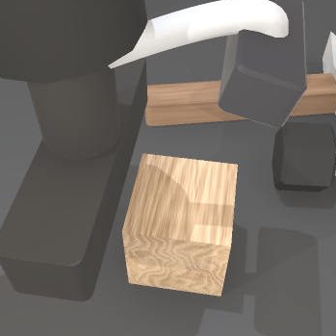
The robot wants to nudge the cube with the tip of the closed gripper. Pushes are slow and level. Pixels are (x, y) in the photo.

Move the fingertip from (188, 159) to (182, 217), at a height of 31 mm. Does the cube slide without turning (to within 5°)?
Yes
